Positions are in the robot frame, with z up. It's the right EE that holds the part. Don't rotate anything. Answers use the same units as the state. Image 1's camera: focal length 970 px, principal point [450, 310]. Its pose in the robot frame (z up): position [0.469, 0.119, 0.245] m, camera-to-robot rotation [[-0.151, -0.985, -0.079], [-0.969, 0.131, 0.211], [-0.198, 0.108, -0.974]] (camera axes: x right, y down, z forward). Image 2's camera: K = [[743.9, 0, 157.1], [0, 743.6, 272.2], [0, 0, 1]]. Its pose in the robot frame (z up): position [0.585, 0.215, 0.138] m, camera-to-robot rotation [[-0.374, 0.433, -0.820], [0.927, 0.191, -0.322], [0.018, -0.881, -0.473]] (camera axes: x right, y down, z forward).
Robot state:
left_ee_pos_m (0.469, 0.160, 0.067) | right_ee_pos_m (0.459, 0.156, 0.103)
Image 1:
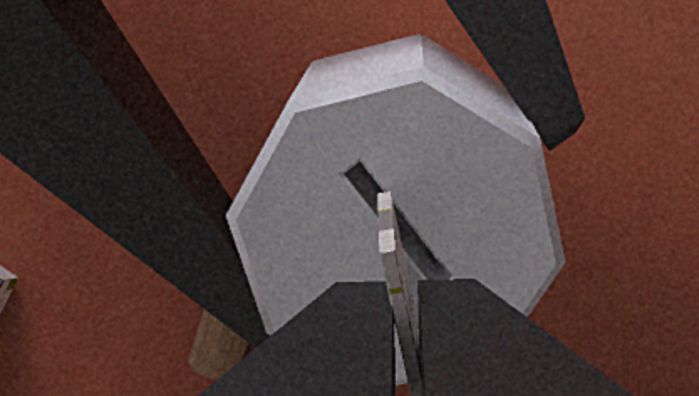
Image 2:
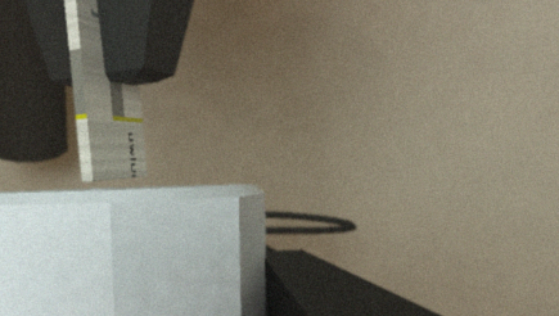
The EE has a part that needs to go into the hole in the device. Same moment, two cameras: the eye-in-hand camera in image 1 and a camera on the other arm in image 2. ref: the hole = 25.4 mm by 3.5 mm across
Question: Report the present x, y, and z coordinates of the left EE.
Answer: (0.469, 0.160, 0.067)
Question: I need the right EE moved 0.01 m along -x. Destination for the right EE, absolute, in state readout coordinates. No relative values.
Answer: (0.449, 0.156, 0.103)
